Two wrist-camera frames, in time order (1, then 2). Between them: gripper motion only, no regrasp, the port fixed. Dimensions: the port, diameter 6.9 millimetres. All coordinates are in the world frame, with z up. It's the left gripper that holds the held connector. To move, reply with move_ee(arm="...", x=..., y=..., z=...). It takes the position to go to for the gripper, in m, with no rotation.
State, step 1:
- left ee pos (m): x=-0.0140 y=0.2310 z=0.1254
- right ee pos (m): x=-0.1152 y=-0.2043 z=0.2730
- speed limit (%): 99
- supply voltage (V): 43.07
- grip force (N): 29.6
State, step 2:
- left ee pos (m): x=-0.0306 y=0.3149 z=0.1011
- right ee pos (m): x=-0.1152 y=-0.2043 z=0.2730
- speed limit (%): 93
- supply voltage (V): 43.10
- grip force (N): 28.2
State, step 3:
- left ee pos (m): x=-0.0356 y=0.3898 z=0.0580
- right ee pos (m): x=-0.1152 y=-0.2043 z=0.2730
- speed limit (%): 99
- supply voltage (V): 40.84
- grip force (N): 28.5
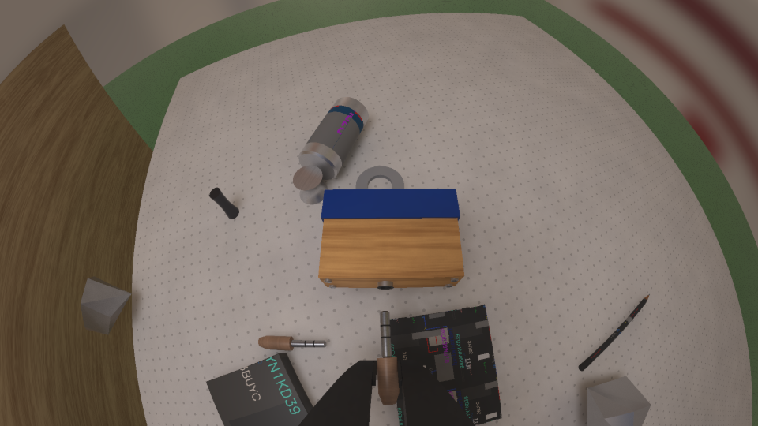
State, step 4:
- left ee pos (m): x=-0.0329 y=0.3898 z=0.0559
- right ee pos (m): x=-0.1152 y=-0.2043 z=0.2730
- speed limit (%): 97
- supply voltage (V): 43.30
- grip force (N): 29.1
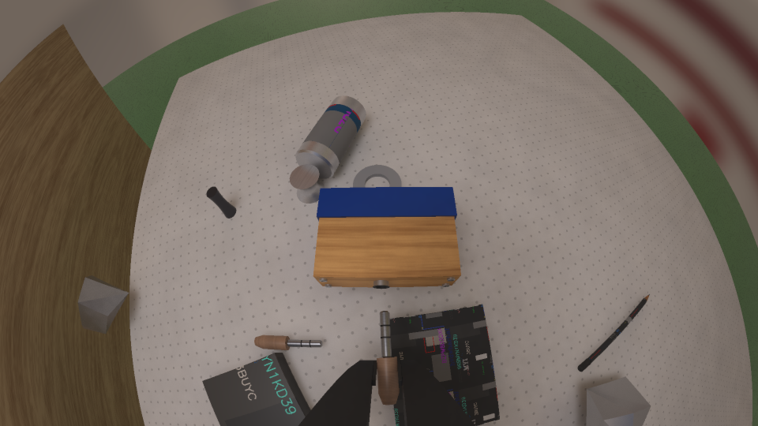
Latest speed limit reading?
97%

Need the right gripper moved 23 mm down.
move_ee(arm="right", x=-0.1152, y=-0.2043, z=0.2500)
